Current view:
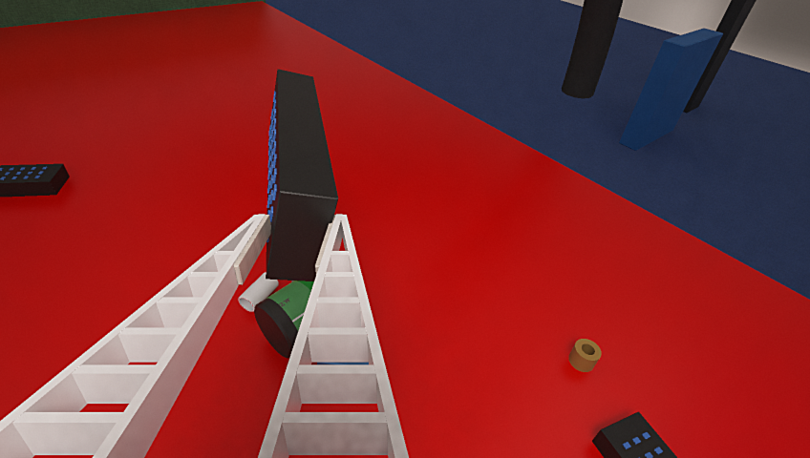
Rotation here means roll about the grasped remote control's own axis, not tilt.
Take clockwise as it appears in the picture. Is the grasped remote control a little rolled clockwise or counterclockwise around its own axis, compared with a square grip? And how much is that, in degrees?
17 deg clockwise

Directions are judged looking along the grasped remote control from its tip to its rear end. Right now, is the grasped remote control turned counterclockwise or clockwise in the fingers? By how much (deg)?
17 deg counterclockwise
